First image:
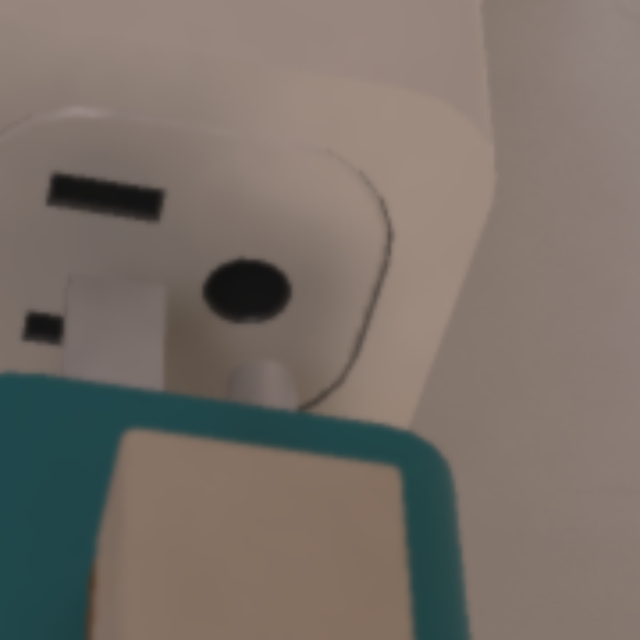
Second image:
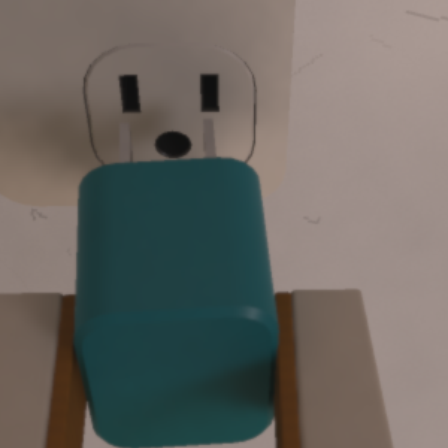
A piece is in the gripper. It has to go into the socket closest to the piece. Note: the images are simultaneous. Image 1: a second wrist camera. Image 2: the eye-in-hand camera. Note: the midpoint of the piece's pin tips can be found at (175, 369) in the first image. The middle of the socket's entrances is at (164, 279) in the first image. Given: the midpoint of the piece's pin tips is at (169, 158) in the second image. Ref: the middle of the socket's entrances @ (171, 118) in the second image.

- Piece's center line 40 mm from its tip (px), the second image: (179, 367)
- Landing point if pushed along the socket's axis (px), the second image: (170, 122)
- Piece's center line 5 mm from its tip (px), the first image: (174, 419)
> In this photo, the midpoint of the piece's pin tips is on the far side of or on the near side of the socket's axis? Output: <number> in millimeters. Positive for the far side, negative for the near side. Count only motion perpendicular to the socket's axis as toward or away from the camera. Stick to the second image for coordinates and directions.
1.0
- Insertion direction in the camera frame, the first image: [0.00, -0.80, 0.61]
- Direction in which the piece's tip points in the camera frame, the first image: [-0.01, -0.76, 0.65]
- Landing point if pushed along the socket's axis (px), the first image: (177, 283)
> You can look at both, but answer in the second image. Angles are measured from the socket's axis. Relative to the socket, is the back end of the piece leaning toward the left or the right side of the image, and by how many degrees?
Toward the right side, 4 degrees
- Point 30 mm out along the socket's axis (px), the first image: (153, 611)
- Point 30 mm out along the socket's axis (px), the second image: (166, 258)
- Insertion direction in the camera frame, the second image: [0.00, -0.80, 0.61]
